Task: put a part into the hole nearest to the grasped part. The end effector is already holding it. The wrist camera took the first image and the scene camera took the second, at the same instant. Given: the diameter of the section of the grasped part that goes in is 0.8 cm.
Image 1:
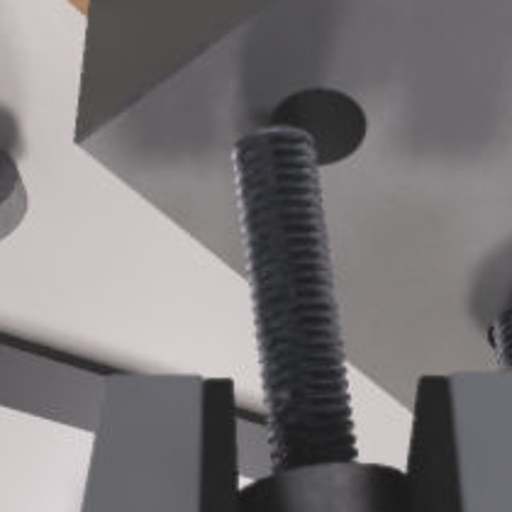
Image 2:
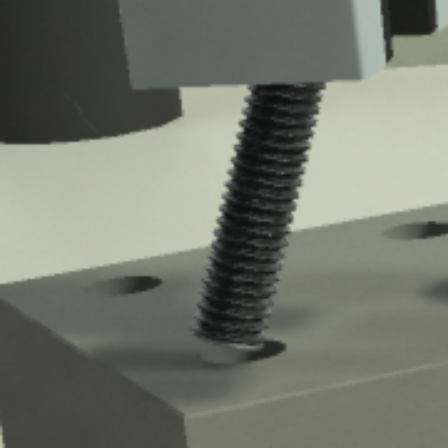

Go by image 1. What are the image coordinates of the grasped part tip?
[273, 145]
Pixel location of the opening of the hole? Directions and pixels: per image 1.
[317, 128]
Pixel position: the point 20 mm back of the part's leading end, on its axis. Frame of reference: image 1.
[299, 343]
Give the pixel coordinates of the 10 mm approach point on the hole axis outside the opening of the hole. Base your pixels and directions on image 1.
[320, 203]
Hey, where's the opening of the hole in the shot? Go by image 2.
[242, 351]
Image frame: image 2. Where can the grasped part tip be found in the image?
[226, 339]
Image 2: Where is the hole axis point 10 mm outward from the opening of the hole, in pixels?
[231, 258]
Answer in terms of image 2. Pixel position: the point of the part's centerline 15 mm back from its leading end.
[259, 201]
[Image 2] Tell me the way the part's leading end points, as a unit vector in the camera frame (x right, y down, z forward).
[-0.25, 0.93, 0.28]
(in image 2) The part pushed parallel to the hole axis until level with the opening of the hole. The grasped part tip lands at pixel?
[229, 362]
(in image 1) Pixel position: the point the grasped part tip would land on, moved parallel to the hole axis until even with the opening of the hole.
[272, 128]
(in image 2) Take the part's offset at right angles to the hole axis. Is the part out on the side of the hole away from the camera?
No
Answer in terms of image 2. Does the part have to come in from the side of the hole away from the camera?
No
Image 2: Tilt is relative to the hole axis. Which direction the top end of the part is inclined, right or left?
It is inclined to the right.
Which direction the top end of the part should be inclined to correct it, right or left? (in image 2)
It should be inclined to the left.
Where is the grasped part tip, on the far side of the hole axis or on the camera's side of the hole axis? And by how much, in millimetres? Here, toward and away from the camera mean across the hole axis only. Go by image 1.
0.2 mm to the camera's side
